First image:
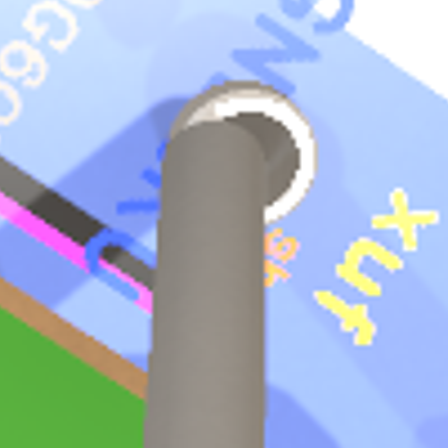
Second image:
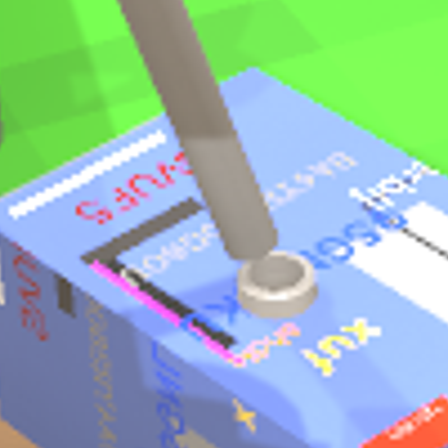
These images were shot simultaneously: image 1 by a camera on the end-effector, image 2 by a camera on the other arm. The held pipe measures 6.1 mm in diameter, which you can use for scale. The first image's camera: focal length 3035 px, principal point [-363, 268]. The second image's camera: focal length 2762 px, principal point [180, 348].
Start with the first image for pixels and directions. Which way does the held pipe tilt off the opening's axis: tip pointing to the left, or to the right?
right
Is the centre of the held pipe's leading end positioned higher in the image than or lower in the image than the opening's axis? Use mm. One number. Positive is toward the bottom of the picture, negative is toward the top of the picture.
-1
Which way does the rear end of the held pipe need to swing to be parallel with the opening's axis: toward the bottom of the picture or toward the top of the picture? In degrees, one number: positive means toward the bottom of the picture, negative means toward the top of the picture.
-13
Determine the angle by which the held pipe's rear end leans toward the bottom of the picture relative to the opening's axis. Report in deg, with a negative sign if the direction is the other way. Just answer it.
13
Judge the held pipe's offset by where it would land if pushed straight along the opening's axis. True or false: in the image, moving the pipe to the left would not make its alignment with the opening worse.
False
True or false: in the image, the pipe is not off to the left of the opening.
False
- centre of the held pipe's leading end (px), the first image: [213, 166]
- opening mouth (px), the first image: [247, 162]
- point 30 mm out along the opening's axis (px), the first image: [360, 304]
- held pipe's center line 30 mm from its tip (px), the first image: [204, 432]
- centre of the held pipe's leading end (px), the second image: [252, 242]
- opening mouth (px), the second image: [276, 272]
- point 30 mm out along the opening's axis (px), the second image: [262, 39]
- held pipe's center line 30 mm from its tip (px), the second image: [169, 45]
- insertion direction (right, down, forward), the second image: [0.07, 0.79, 0.62]
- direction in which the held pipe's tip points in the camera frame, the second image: [0.30, 0.64, 0.71]
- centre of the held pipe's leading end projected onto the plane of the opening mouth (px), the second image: [253, 266]
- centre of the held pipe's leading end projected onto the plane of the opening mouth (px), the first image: [203, 152]
